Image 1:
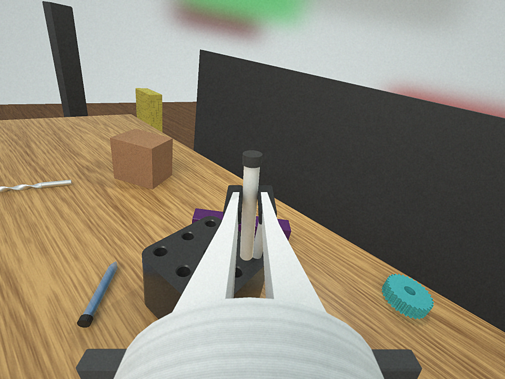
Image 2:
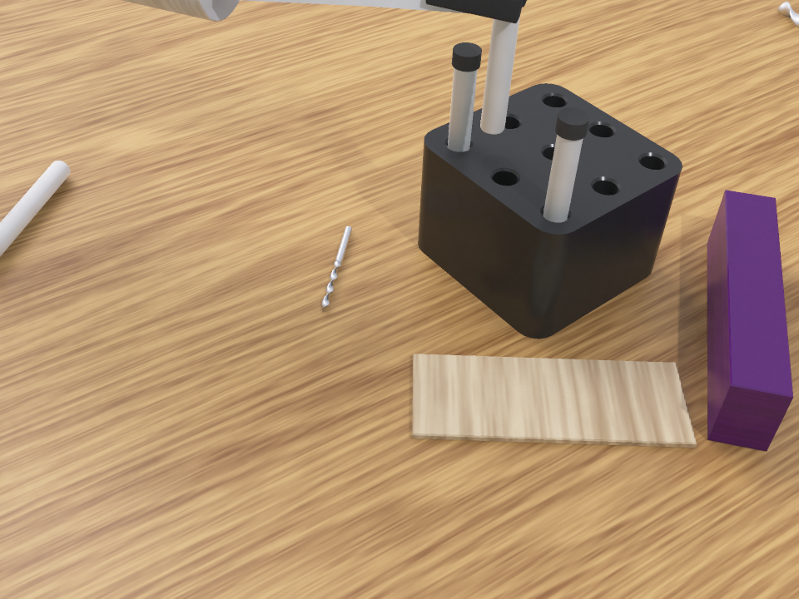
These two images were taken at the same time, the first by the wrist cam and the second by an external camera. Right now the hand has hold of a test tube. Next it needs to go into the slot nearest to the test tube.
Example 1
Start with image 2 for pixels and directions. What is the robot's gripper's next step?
Swing the test tube's tail end 7 degrees closer to the camera, pivoting on its leading end. Shift the test tube 9 mm right and 4 mm farther from the camera. Then slide it straight in.
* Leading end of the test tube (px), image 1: [246, 256]
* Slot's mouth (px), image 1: [236, 271]
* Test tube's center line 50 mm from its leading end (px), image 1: [249, 206]
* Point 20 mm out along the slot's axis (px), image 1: [239, 255]
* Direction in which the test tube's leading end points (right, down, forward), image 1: [-0.05, 0.87, 0.49]
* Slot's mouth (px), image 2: [505, 176]
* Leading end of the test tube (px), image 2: [492, 129]
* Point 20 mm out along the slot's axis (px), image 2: [510, 141]
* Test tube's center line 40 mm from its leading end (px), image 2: [503, 43]
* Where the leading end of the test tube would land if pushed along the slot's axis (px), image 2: [486, 180]
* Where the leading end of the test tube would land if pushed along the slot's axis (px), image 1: [241, 279]
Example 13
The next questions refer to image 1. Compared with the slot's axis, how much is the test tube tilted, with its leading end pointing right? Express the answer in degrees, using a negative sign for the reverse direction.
7
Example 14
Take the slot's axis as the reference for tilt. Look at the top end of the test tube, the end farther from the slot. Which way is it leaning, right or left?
Left
